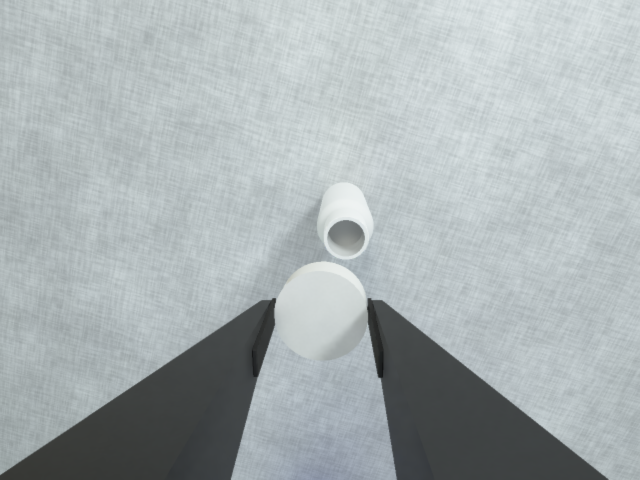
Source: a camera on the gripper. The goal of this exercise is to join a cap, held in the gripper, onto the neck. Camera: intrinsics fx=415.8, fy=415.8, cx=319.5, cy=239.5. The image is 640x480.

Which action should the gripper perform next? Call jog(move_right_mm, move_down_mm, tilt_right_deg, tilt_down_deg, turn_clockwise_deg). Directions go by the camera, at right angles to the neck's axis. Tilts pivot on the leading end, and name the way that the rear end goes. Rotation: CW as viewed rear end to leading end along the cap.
jog(7.9, -0.8, 2, 5, 0)
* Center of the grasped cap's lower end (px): (323, 303)
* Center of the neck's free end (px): (345, 238)
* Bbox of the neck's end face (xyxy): [323, 216, 368, 259]
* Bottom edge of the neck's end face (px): (345, 259)
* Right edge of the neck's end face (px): (368, 238)
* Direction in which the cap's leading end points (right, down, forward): [0.08, -0.17, 0.98]
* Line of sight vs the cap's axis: 19°

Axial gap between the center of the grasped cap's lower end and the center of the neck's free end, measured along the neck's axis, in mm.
Hard to tell from nearly end-on: about 58 to 78 mm. A side view would help.
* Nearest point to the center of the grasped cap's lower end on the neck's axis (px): (350, 301)
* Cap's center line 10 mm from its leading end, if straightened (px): (322, 317)
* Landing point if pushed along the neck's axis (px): (329, 240)
